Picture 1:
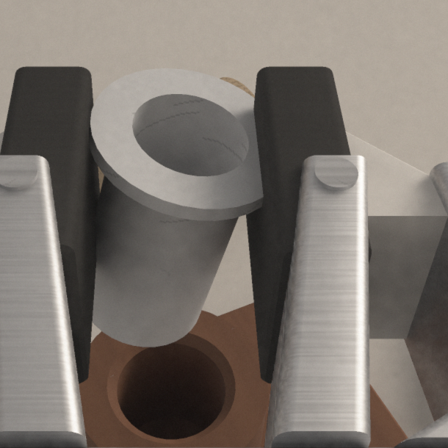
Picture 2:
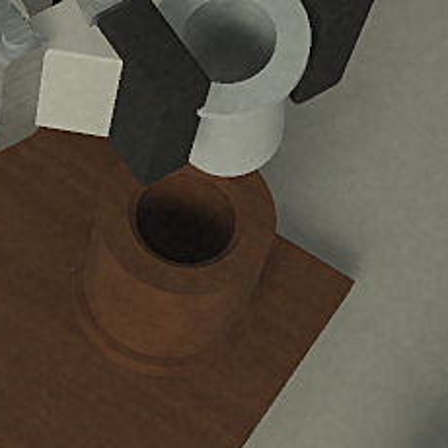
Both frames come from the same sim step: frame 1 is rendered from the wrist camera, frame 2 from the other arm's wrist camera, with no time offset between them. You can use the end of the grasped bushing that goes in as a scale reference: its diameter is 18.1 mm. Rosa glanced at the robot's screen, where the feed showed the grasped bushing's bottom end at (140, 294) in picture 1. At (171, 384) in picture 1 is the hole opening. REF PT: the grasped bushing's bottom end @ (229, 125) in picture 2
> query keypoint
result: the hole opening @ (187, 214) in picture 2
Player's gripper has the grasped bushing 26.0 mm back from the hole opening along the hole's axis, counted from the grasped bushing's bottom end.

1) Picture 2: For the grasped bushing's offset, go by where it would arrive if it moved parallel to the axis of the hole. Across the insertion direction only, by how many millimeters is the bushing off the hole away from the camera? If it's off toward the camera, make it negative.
+4.1 mm
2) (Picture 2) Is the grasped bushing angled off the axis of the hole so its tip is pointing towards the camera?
no
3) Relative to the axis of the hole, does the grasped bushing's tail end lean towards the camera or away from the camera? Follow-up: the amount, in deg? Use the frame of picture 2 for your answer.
9.2 deg towards
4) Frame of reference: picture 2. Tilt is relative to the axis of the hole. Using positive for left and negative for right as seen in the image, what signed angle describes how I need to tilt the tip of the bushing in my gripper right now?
7.5°
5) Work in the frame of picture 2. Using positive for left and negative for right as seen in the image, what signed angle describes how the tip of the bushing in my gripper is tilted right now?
-7.5°
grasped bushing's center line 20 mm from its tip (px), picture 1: (169, 201)
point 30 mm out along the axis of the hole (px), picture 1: (172, 271)
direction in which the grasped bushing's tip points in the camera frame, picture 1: [-0.20, 0.70, 0.68]
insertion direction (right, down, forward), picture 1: [0.00, 0.71, 0.70]
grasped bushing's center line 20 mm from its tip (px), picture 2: (228, 74)
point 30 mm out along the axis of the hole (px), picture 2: (213, 129)
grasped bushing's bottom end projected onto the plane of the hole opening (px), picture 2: (205, 199)
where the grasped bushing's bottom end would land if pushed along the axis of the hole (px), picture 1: (143, 389)
